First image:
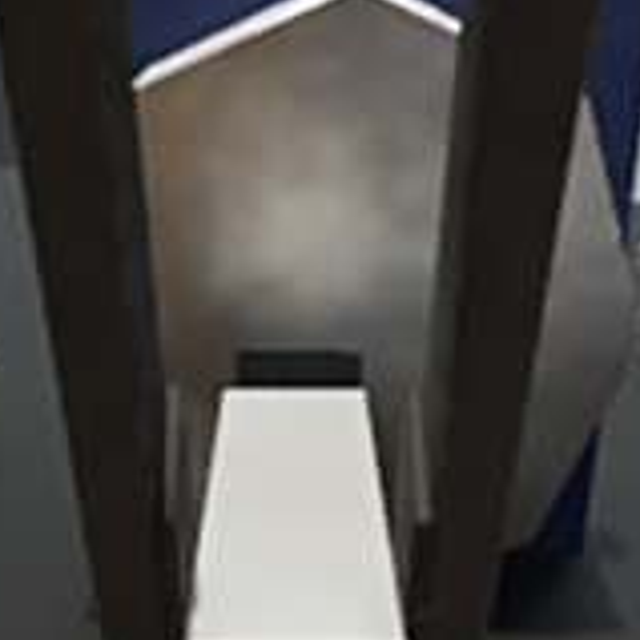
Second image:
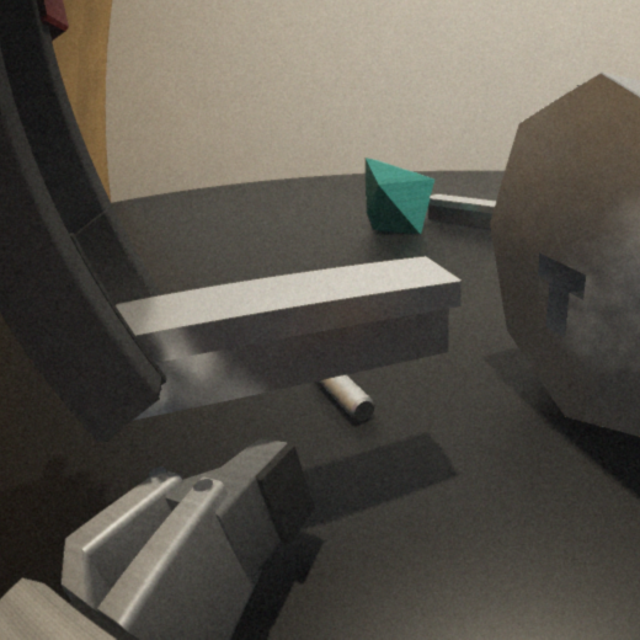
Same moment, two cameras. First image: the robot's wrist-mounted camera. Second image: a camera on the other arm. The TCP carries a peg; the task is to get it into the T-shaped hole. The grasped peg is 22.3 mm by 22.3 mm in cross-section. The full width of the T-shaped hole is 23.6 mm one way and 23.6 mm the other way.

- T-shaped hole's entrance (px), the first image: [298, 414]
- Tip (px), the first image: [294, 460]
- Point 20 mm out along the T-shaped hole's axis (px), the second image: [503, 310]
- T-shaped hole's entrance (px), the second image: [558, 298]
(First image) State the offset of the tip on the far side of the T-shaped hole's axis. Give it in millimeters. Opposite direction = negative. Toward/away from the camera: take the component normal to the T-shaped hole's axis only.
-5
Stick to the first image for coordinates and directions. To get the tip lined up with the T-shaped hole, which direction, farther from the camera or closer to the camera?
Farther
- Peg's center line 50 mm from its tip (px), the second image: [253, 341]
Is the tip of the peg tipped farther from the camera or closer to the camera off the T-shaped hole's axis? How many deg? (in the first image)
Farther, 2°
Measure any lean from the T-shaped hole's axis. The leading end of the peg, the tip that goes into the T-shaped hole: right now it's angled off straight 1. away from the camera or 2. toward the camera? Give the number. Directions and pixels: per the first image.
1
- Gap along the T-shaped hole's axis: 40 mm
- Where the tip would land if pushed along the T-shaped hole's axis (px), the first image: [298, 390]
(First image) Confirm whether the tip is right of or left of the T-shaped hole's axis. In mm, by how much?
0 mm
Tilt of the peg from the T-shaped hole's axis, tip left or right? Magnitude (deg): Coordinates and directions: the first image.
Left, 1°
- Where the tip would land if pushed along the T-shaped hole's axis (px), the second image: [559, 285]
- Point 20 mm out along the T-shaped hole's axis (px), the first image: [296, 448]
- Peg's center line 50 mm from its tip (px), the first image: [294, 571]
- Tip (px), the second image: [441, 307]
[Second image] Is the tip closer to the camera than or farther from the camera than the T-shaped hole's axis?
Closer
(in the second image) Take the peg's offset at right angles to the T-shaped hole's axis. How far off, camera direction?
2 mm too close to the camera.
